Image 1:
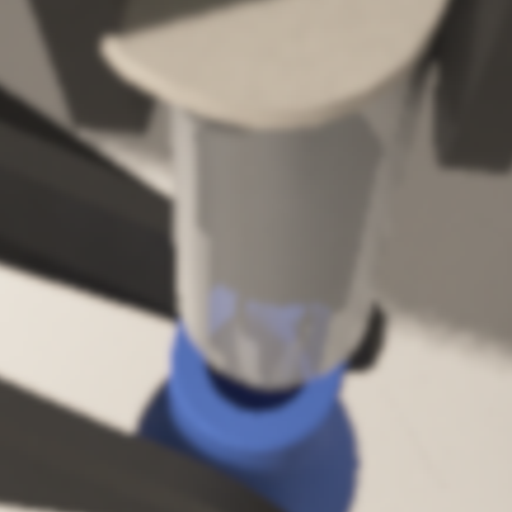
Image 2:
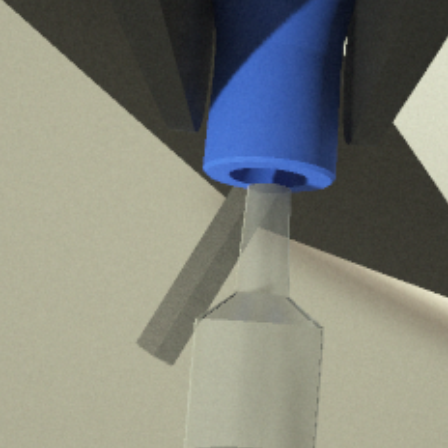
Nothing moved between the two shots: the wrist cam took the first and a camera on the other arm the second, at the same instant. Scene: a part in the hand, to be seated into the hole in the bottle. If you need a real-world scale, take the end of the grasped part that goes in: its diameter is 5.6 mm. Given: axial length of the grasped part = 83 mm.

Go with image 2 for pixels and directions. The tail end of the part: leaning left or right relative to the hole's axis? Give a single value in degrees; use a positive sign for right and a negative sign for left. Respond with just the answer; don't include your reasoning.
+1

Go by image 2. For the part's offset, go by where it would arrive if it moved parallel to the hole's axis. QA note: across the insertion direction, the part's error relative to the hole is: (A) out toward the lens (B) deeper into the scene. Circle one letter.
B
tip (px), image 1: (268, 359)
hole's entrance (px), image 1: (258, 360)
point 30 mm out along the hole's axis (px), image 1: (277, 217)
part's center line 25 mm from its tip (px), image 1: (281, 235)
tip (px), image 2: (269, 188)
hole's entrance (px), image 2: (268, 178)
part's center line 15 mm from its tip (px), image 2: (259, 330)
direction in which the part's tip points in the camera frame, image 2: [0.08, -0.96, 0.26]
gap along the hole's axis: 1 mm
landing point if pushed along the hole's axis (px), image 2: (269, 179)
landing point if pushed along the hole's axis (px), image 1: (267, 363)
